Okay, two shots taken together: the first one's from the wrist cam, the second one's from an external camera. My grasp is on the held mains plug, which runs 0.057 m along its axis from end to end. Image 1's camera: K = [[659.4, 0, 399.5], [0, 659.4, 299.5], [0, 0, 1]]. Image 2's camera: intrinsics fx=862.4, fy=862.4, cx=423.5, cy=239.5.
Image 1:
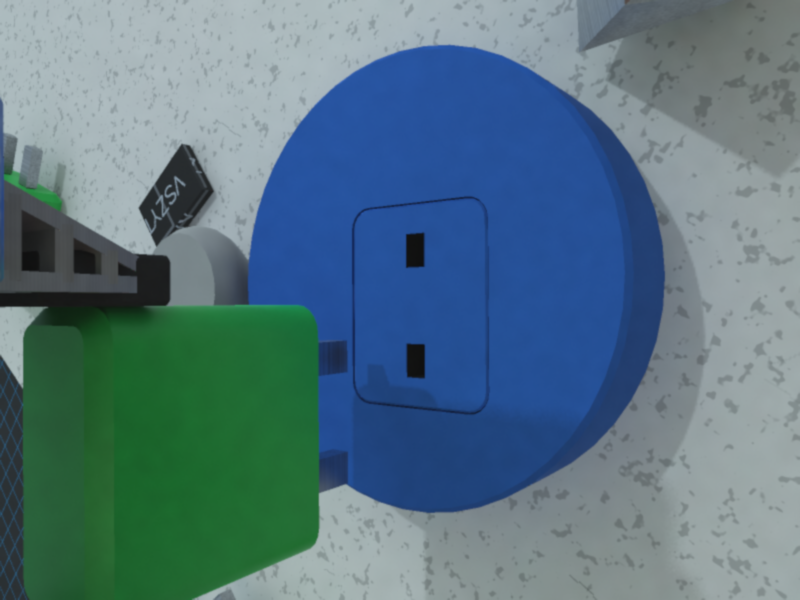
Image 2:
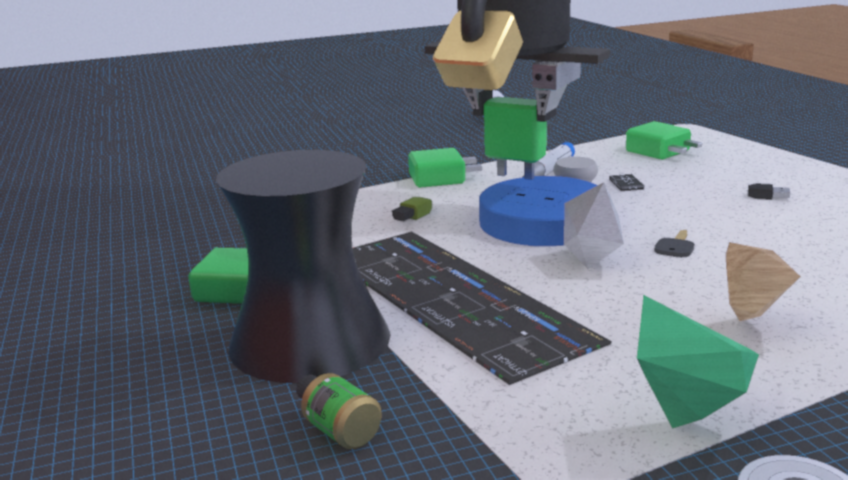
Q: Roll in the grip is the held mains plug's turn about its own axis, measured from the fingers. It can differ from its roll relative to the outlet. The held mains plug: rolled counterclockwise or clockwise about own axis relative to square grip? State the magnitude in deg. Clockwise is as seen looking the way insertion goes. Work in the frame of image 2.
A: 0°
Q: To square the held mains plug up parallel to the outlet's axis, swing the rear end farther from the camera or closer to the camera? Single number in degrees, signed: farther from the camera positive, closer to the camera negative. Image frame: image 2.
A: 0
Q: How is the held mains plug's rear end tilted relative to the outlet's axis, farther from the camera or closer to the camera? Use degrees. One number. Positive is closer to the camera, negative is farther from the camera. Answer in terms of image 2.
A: 0
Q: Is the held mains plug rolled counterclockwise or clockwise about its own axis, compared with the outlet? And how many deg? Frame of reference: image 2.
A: 0°
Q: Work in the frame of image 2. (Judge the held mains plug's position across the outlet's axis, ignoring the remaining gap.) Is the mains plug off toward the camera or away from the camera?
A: away from the camera
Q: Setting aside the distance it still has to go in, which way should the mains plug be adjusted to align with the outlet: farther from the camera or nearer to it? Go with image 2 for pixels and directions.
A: Nearer
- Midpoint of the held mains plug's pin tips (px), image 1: [341, 410]
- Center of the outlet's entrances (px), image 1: [415, 305]
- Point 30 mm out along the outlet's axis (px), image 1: [308, 306]
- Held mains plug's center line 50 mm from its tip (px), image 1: [102, 459]
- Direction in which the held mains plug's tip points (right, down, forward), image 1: [0.60, 0.00, 0.80]
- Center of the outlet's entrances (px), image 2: [534, 196]
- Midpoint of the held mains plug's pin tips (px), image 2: [515, 177]
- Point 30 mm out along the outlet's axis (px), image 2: [535, 156]
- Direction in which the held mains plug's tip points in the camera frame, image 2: [0.05, 0.92, 0.38]
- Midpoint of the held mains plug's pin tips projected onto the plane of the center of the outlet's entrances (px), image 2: [515, 187]
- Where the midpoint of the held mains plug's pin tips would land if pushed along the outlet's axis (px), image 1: [367, 405]
